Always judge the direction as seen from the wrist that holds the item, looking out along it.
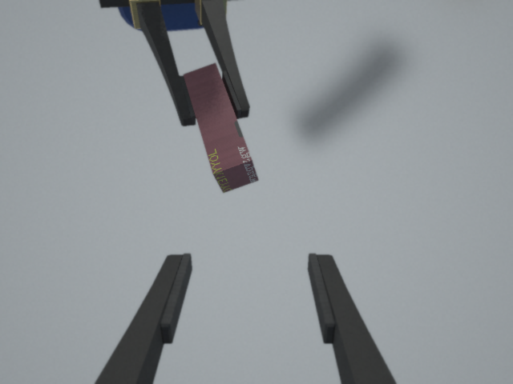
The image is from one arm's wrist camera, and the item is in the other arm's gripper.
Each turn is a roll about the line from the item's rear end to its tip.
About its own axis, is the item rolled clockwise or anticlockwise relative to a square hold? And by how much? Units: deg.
clockwise, 17°
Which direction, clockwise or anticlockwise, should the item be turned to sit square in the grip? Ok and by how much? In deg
anticlockwise, 17°
